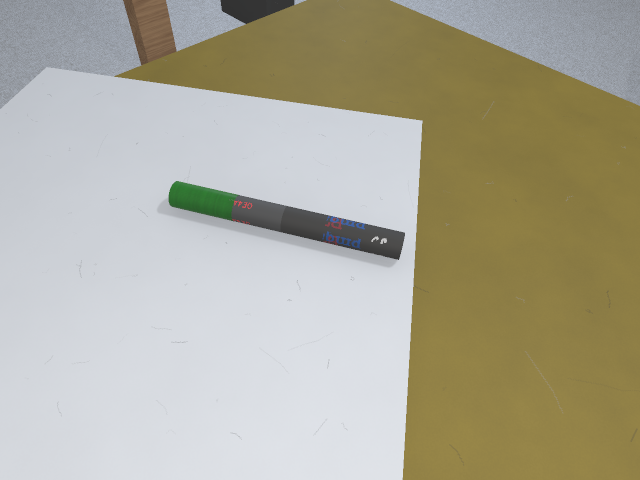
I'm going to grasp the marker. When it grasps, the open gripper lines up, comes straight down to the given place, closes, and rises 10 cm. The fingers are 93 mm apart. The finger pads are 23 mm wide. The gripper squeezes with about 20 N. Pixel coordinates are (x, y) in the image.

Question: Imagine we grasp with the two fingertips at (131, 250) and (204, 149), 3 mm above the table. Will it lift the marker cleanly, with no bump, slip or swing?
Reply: Yes.
